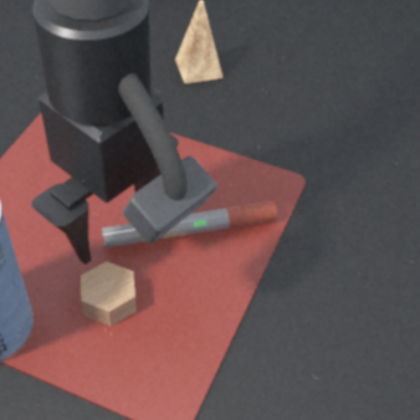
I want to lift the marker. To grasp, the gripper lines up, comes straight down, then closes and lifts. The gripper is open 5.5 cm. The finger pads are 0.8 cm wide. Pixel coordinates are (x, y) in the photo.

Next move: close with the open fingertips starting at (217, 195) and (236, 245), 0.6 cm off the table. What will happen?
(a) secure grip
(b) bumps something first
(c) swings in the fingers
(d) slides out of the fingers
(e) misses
a
